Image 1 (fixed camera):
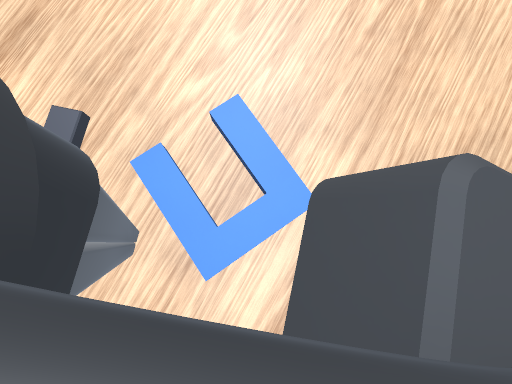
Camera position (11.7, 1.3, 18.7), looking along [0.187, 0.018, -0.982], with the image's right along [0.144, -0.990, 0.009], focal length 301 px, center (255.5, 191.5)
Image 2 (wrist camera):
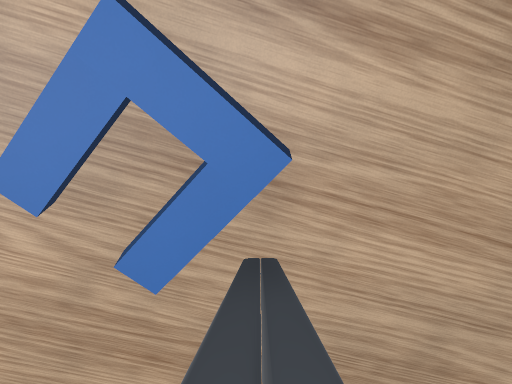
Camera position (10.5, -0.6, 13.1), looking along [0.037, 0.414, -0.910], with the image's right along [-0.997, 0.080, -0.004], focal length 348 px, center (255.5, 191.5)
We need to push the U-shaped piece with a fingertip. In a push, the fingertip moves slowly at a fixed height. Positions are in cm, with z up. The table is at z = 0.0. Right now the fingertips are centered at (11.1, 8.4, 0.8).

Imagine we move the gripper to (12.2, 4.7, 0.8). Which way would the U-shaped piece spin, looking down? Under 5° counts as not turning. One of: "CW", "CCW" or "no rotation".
CCW

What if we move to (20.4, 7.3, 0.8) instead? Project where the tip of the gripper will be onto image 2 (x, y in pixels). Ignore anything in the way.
(41, 255)

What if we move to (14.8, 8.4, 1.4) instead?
(170, 276)

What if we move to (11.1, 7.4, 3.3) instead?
(258, 281)
